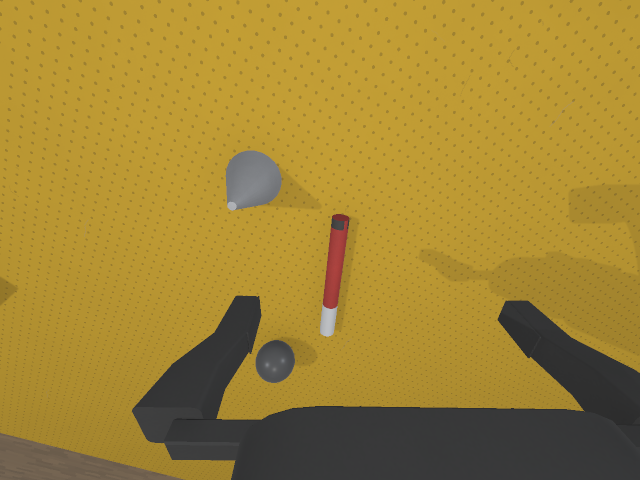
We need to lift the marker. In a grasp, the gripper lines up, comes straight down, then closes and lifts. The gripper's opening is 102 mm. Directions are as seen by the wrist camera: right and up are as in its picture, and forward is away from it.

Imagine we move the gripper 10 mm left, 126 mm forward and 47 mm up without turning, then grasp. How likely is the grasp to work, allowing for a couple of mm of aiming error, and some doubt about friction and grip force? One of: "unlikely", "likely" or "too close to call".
too close to call

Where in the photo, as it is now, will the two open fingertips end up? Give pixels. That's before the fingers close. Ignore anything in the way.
[280, 218] and [394, 221]

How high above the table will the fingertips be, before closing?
10 mm
